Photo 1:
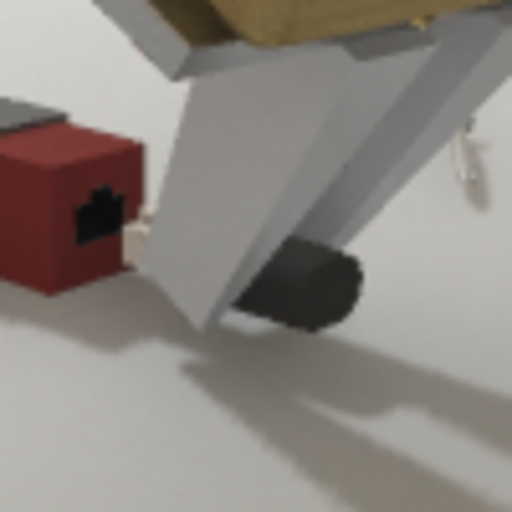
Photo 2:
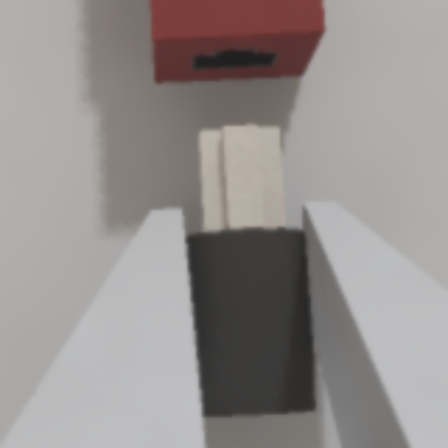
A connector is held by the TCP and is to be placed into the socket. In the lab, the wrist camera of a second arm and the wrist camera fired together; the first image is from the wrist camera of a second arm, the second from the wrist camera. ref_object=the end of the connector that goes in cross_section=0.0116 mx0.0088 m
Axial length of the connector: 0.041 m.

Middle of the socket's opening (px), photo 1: [100, 219]
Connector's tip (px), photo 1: [145, 236]
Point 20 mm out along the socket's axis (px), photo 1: [184, 244]
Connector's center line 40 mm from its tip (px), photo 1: [327, 292]
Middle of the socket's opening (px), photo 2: [233, 60]
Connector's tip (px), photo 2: [238, 133]
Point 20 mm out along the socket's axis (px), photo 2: [242, 192]
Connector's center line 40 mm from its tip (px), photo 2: [254, 407]
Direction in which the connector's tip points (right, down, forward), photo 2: [-0.05, -0.98, 0.17]
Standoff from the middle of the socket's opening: 10.9 mm
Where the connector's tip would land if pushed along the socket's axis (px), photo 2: [233, 62]
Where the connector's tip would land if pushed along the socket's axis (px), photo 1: [100, 222]
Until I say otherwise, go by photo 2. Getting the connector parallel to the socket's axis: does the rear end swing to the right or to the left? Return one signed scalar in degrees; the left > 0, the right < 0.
0.0
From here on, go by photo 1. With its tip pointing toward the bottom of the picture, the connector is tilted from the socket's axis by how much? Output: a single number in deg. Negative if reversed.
0.0
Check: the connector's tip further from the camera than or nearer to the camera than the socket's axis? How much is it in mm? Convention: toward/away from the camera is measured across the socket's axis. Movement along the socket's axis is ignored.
Further, 0.3 mm
